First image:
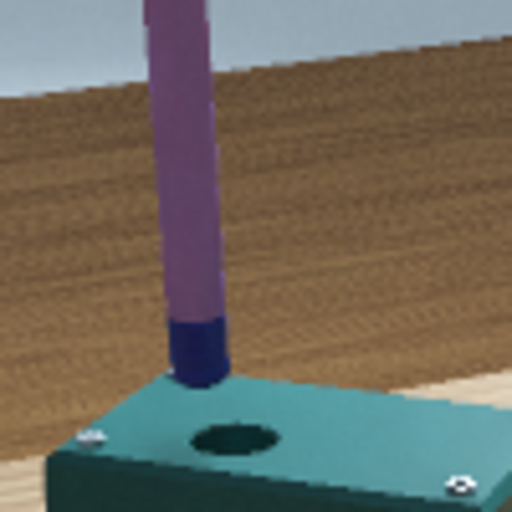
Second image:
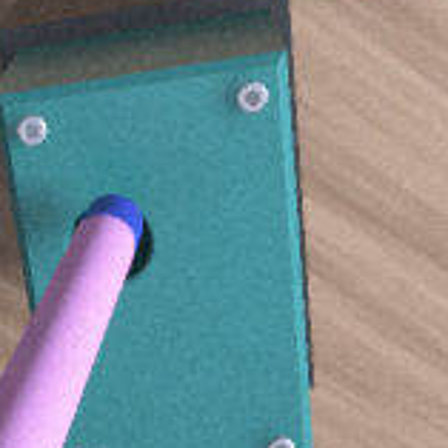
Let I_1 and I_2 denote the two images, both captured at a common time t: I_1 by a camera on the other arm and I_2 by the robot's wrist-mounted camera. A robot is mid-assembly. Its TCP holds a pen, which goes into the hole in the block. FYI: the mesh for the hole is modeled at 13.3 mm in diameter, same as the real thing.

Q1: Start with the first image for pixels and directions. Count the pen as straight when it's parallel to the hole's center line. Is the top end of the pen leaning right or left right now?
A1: Left
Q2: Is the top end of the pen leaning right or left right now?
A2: Left
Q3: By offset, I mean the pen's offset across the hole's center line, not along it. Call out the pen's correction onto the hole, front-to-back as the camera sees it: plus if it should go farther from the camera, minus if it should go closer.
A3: -4 mm
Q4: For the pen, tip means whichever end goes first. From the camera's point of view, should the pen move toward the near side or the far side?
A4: Toward the near side.
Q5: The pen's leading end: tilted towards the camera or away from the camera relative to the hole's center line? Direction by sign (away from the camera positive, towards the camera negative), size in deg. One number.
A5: 5.3
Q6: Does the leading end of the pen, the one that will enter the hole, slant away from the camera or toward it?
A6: away
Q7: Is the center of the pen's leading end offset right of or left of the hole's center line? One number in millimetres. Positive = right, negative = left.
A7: -5
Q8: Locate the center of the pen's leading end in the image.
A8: [200, 379]
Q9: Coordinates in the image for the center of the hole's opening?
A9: [233, 439]
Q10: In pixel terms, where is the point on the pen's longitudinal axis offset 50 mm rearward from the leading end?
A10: [178, 51]
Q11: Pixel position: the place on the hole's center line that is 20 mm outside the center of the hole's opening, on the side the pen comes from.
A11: [231, 311]
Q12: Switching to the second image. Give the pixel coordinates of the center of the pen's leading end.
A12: [114, 221]
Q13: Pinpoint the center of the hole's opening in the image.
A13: [109, 244]
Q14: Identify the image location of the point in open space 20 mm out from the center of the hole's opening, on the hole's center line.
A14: [103, 288]
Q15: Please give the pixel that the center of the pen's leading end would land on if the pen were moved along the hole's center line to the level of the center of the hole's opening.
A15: [116, 205]
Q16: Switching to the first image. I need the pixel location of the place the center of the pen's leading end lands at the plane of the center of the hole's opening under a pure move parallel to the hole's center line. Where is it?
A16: [202, 430]
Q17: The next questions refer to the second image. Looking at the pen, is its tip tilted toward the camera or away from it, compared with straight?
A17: toward
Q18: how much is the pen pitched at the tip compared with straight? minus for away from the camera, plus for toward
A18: +1.7°
